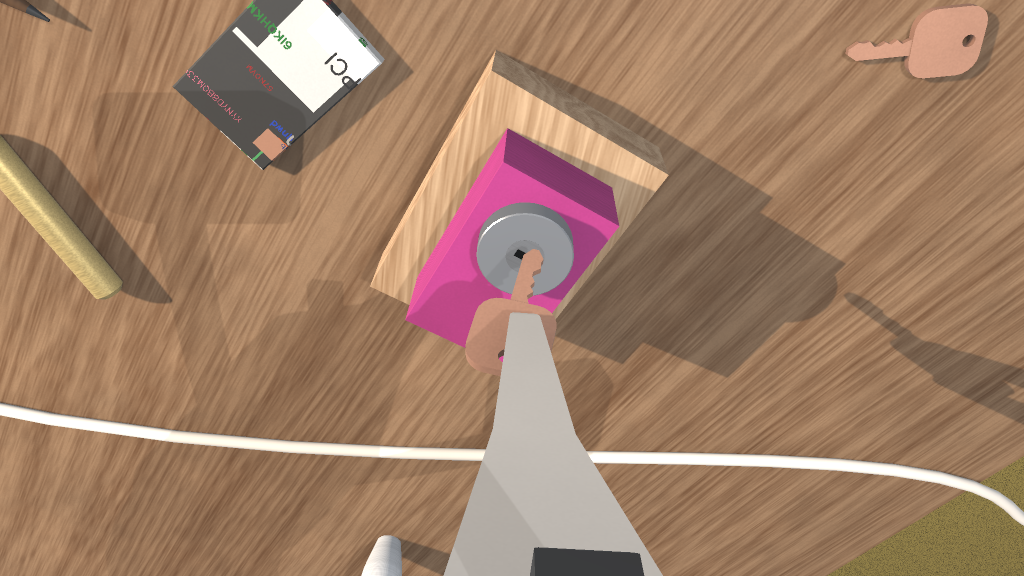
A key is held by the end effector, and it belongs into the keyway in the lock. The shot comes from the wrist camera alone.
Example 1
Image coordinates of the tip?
(535, 251)

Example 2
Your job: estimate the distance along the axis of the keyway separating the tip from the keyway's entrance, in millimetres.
8 mm

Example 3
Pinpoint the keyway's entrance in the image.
(525, 257)

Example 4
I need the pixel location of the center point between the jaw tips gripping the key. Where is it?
(522, 336)

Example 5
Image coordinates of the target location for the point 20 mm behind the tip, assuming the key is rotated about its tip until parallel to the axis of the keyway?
(534, 290)

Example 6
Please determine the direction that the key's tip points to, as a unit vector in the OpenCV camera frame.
[0.23, -0.77, 0.59]

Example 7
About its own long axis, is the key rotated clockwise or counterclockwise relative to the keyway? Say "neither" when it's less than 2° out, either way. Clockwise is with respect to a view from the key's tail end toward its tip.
Counterclockwise

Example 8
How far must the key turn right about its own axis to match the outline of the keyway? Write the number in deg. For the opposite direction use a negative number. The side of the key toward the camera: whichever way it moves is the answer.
+25

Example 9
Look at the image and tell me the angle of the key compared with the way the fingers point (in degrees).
26°

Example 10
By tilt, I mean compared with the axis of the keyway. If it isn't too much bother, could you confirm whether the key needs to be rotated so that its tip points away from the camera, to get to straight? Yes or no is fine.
Yes

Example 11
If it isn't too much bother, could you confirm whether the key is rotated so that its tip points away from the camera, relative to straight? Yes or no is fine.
No

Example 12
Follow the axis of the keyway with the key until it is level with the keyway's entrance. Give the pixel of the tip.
(536, 237)

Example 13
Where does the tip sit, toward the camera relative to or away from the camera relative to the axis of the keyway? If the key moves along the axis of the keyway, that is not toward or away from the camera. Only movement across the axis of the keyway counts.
Toward

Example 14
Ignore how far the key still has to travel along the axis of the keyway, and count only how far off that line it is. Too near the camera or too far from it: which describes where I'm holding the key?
Too near the camera.
